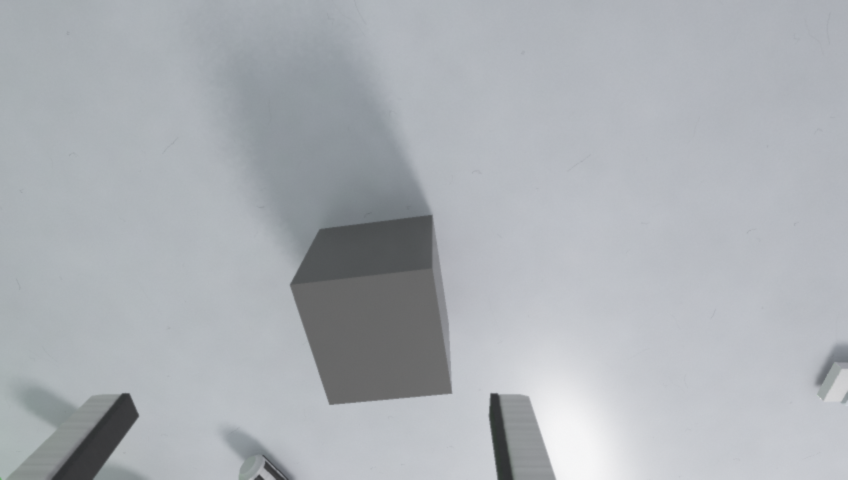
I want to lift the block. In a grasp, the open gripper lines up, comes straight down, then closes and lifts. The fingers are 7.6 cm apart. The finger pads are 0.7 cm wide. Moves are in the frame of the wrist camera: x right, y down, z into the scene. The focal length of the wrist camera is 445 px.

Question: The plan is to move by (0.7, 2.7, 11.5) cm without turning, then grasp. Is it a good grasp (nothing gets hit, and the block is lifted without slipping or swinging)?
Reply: No.
